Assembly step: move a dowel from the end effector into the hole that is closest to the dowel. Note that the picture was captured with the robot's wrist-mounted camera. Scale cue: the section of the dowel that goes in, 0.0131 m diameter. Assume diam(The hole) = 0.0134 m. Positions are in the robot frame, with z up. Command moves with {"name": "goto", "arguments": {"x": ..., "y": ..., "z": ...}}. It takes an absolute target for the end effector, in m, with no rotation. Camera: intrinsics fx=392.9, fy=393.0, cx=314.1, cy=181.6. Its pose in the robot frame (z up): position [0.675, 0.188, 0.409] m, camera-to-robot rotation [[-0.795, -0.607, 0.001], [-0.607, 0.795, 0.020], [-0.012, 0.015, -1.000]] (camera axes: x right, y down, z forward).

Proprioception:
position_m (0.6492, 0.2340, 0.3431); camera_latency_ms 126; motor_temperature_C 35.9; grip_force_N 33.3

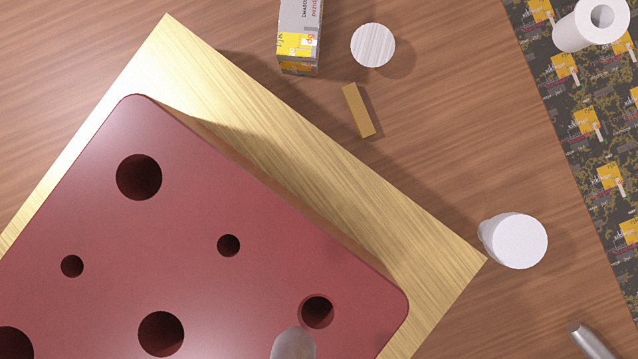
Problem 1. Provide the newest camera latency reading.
126 ms

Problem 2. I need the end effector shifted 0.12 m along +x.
{"name": "goto", "arguments": {"x": 0.7692, "y": 0.2340, "z": 0.3431}}
